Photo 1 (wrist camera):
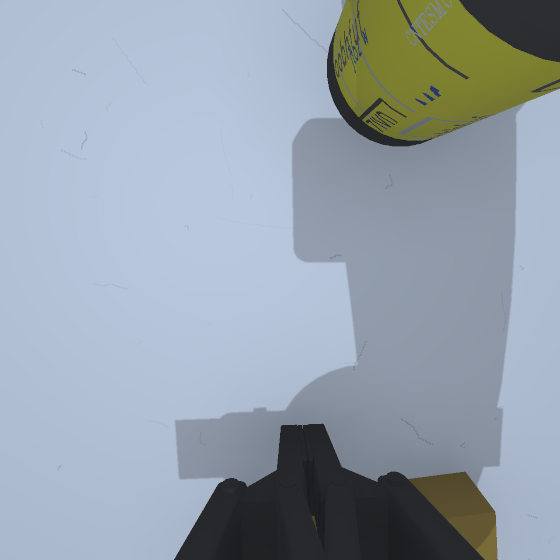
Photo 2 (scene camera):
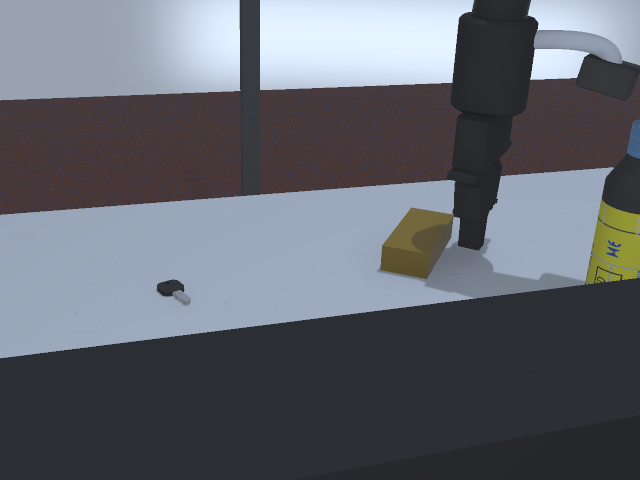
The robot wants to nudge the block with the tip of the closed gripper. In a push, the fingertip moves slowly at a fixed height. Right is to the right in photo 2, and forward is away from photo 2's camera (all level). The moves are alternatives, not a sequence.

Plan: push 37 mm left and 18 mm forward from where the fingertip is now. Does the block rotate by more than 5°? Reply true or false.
true

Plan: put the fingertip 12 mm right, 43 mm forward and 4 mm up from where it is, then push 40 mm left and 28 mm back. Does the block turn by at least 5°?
Yes.

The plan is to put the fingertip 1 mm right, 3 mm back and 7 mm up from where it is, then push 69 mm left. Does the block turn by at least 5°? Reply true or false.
true

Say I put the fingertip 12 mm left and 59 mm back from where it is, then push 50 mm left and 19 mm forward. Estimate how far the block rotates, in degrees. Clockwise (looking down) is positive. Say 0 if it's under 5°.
27

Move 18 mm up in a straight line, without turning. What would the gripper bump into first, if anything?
Nothing

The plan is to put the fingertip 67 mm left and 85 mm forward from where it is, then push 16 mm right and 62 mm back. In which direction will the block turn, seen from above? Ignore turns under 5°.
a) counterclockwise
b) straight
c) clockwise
c

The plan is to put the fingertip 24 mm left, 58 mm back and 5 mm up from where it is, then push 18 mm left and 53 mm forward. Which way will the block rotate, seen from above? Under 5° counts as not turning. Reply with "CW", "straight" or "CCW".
CW

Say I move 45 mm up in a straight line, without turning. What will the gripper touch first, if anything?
Nothing

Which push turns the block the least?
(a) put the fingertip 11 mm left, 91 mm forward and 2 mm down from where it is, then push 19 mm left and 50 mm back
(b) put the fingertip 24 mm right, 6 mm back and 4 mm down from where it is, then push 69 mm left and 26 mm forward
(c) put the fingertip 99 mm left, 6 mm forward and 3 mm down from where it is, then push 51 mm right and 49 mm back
(a)
